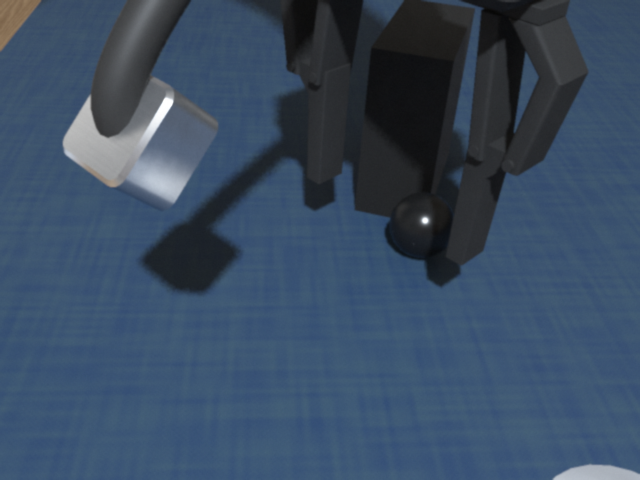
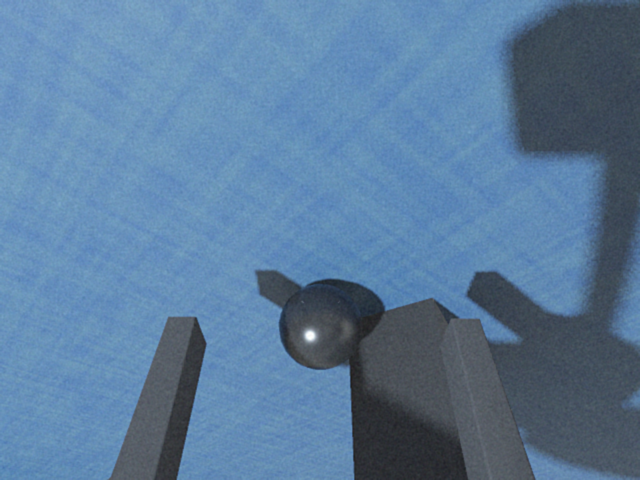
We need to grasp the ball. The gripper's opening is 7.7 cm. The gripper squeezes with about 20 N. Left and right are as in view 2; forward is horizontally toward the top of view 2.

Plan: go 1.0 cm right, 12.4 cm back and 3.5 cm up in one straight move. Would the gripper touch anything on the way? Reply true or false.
true
